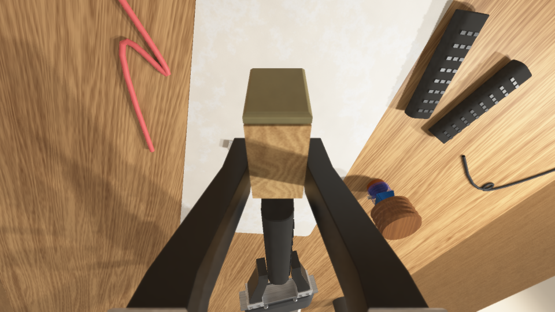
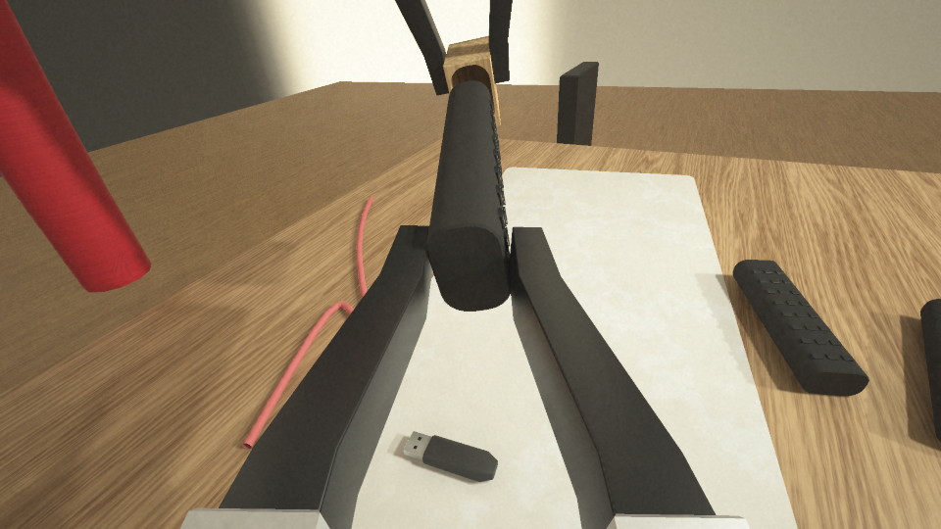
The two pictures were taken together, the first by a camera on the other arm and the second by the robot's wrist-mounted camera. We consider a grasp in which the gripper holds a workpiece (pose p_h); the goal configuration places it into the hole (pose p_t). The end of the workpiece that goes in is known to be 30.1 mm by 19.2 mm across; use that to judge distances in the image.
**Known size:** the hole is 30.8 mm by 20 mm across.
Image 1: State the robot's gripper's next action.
It's lined up and straight, so guide it straight in.
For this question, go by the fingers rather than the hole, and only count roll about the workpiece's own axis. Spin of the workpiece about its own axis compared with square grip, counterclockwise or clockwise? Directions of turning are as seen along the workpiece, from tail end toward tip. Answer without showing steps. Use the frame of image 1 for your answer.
Counterclockwise
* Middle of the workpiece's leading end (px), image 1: (277, 198)
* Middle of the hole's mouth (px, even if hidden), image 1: (277, 171)
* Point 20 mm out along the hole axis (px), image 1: (277, 193)
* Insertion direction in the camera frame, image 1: [0.00, -0.70, -0.71]
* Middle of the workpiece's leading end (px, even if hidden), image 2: (472, 114)
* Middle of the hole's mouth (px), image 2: (473, 97)
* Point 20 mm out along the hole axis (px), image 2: (472, 111)
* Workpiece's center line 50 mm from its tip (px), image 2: (471, 163)
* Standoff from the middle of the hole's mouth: 24.2 mm
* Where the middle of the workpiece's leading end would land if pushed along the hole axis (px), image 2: (473, 97)
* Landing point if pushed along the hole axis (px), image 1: (277, 171)
